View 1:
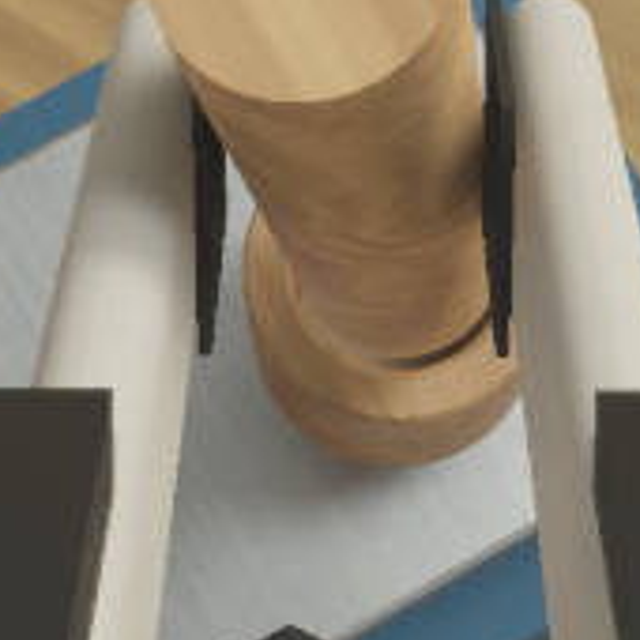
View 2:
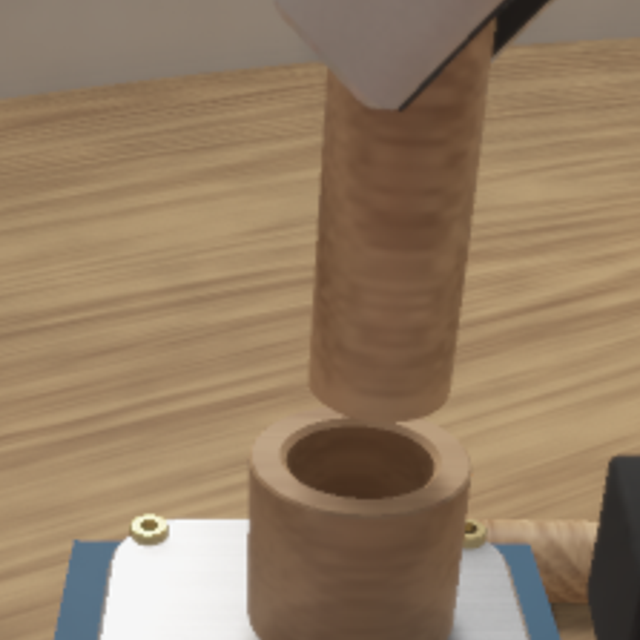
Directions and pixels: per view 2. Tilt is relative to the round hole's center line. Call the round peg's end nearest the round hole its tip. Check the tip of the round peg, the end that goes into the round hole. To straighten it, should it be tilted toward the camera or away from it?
Toward the camera
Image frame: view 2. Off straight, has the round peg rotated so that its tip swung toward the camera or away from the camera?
Away from the camera
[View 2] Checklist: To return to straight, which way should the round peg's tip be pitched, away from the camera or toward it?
The tip should be pitched 5° toward the camera.
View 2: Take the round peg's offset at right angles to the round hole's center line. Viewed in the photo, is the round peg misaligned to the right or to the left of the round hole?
Right
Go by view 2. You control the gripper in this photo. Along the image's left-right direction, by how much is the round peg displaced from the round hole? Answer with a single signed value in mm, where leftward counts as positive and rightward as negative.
-1.7 mm
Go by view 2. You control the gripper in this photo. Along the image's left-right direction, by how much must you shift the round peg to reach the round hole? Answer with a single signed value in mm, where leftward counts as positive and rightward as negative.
+1.7 mm
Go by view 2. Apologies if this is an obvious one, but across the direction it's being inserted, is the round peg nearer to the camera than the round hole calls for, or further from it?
nearer
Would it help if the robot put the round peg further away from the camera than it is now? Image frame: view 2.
Yes
